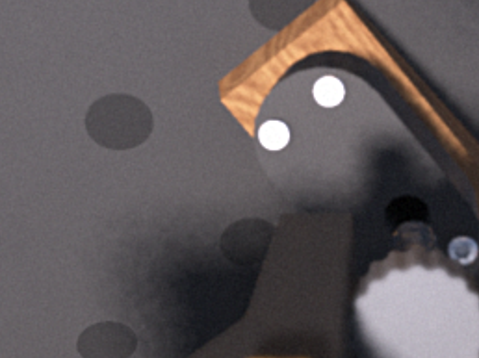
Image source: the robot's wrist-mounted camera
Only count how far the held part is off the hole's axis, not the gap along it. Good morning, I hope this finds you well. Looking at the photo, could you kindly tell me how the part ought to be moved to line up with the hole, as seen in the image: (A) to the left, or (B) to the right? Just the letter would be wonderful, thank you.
A
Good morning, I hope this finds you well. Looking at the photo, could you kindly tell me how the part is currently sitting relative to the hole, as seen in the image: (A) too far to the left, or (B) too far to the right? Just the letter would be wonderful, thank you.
B
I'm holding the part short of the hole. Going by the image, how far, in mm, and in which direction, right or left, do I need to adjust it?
1.1 mm, left
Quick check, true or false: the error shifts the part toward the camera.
True
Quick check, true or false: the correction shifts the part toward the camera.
False
